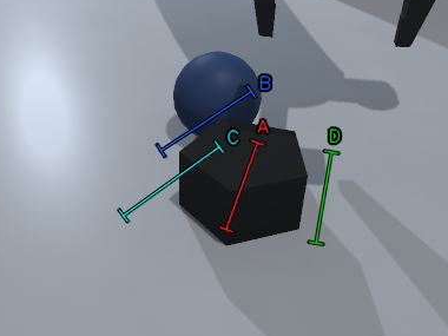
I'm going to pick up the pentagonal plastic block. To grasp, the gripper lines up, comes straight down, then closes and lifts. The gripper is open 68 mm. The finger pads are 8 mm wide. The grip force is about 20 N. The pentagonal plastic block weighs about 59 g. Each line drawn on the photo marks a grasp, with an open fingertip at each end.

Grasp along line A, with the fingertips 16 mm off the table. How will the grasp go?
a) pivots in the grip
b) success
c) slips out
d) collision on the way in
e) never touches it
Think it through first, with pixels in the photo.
Open fingertips: (226, 229) and (257, 142)
Way in: clear.
The fingers overlap it by 14 mm from their tips.
Width at the pads: 54 mm
Once gripped, the pads press on it head-on.
Weight: about 59 g
Center of mass: (244, 179), 4 mm horizontally from the middle of where it's gripped
The pads can hold that.
Answer: b
